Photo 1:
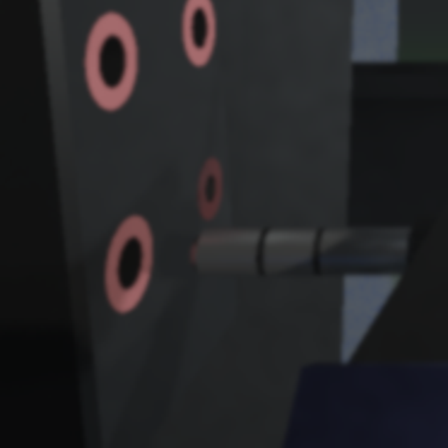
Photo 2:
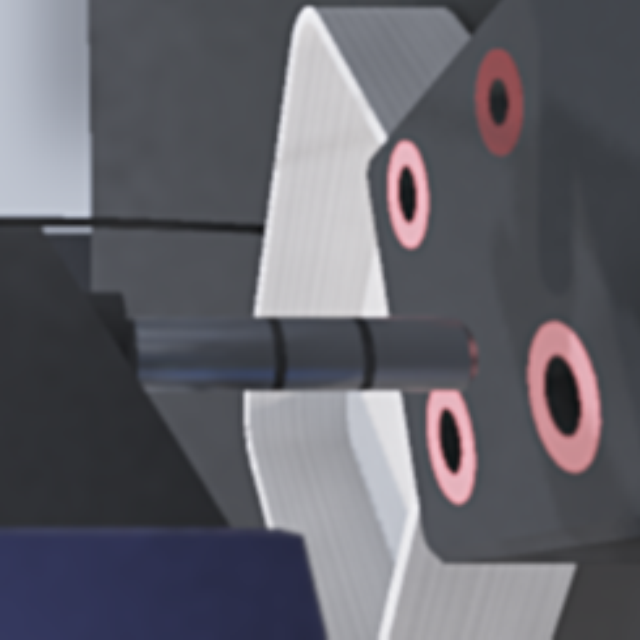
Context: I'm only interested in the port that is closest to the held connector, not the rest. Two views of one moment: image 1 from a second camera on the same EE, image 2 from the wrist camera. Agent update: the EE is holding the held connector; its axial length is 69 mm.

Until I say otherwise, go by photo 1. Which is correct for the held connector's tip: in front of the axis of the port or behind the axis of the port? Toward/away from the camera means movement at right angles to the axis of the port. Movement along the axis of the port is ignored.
behind
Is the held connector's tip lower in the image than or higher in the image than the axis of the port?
higher
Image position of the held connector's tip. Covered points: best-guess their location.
(198, 251)
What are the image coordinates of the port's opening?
(130, 263)
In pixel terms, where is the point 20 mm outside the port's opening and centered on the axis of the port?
(280, 263)
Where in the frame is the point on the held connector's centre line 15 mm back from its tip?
(307, 251)
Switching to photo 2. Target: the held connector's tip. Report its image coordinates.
(467, 353)
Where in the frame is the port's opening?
(562, 395)
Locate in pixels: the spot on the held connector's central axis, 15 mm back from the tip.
(294, 353)
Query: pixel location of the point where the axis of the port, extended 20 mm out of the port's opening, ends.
(329, 395)
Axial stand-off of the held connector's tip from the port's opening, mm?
7.6 mm
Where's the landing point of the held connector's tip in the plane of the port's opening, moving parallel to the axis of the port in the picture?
(553, 353)
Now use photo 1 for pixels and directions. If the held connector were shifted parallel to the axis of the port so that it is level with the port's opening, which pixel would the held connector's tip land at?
(142, 251)
